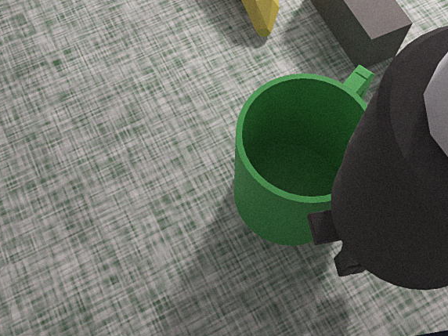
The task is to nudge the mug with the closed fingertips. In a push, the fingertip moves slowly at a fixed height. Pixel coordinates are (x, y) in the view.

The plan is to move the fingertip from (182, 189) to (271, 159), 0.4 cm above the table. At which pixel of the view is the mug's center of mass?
(300, 164)

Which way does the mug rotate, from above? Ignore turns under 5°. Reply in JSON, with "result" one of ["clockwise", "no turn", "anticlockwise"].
{"result": "clockwise"}
